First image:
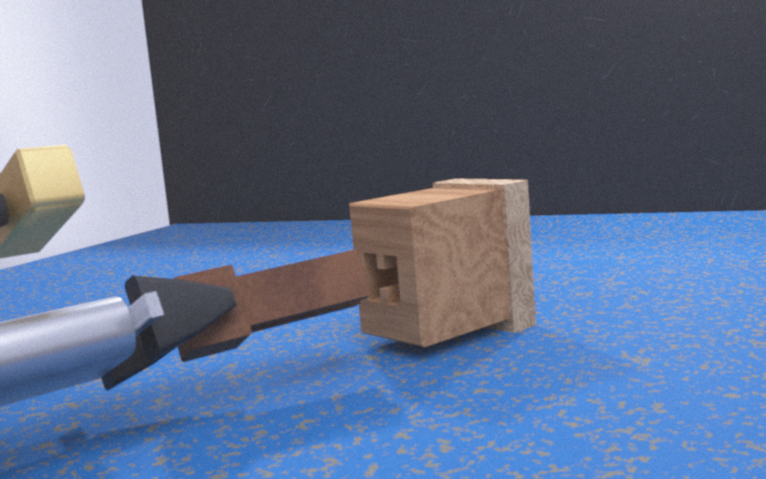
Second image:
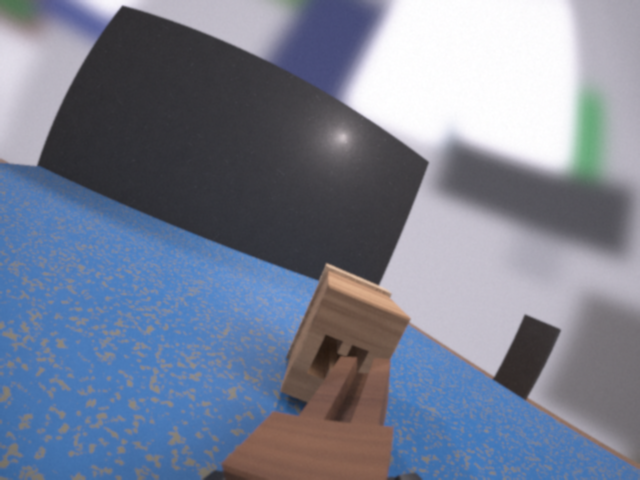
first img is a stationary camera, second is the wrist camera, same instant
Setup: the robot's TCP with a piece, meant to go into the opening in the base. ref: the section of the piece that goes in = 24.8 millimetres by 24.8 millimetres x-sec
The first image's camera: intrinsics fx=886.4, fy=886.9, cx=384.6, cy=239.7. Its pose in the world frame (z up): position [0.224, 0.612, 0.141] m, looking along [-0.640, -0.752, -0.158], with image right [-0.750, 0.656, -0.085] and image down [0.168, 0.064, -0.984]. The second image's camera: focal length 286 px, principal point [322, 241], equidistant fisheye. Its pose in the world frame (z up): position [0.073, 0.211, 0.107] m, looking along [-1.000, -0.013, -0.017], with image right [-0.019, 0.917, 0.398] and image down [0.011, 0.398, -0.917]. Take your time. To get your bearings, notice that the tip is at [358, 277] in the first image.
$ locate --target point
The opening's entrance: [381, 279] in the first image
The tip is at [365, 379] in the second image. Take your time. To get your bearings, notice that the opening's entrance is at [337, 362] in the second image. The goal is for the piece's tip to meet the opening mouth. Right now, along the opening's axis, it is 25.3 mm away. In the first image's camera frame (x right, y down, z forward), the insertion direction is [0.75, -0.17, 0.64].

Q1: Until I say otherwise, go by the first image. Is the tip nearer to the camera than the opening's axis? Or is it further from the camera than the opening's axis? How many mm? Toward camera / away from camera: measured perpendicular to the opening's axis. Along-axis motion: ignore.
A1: Nearer, 13 mm
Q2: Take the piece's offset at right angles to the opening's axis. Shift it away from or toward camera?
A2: Away
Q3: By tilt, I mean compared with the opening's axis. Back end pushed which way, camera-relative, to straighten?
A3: Toward the camera.
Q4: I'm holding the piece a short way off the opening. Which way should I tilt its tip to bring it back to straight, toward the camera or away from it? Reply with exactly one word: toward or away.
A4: away
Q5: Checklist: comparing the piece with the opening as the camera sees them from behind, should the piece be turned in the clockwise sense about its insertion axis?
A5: Yes
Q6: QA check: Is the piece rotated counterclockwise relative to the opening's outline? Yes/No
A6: Yes
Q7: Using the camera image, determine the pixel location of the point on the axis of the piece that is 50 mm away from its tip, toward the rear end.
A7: [267, 299]
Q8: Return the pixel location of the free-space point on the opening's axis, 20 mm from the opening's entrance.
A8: [353, 286]
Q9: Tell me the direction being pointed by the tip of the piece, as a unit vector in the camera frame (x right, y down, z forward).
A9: [0.89, -0.20, 0.41]
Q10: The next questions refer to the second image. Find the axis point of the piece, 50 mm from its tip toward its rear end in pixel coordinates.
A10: [343, 435]
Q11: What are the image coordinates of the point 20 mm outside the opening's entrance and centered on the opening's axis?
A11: [339, 378]
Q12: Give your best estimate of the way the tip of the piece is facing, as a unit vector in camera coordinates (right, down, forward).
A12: [0.28, 0.04, 0.96]
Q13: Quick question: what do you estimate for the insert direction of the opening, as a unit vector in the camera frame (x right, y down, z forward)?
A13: [0.02, -0.01, 1.00]
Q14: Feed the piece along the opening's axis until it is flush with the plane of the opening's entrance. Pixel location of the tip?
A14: [359, 359]
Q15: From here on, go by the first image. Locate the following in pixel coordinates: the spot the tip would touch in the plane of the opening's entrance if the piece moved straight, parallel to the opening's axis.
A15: [394, 268]
